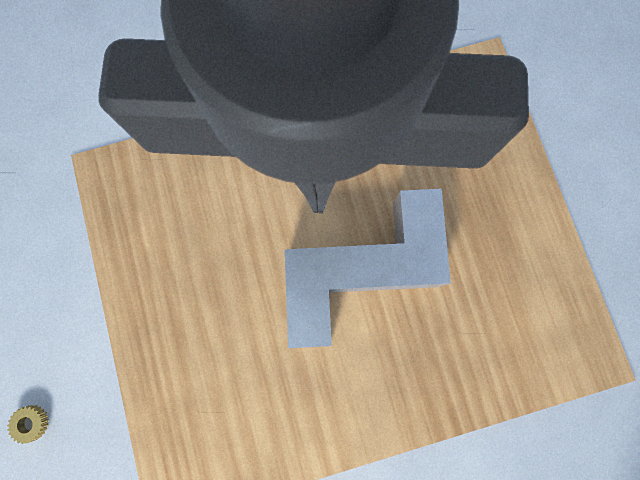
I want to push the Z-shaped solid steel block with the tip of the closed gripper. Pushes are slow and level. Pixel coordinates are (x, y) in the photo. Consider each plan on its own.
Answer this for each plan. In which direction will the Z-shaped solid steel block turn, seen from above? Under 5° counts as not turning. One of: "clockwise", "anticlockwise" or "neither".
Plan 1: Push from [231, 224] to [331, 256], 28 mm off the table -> anticlockwise
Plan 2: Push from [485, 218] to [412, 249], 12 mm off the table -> neither
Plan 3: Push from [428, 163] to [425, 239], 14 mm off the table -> clockwise
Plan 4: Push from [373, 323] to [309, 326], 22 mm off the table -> clockwise
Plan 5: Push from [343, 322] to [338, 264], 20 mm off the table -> clockwise
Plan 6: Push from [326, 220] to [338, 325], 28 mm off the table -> anticlockwise
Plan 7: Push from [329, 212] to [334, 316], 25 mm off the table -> anticlockwise
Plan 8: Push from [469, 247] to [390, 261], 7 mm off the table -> neither
